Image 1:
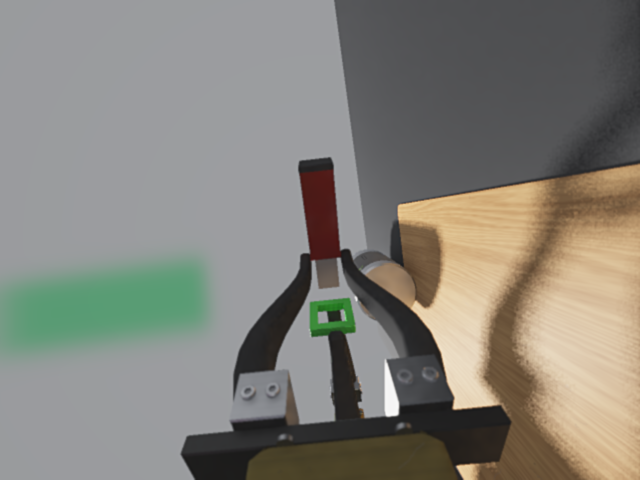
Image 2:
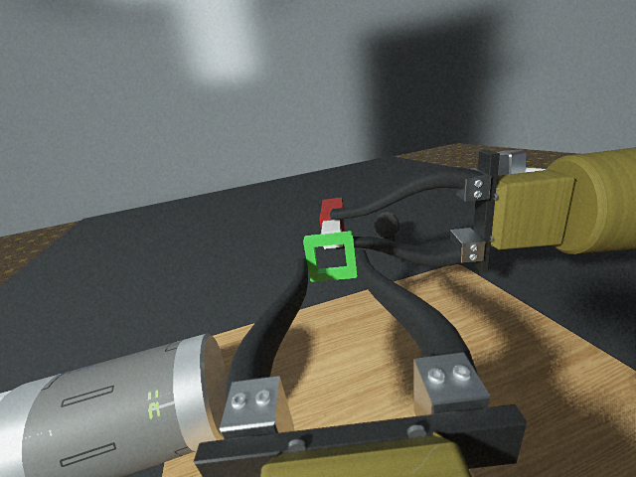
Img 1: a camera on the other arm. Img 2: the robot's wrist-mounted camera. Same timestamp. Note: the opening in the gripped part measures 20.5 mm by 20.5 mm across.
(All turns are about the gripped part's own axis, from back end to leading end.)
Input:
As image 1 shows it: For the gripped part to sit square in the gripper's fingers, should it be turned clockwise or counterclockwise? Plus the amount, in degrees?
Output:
Clockwise, 0.1°
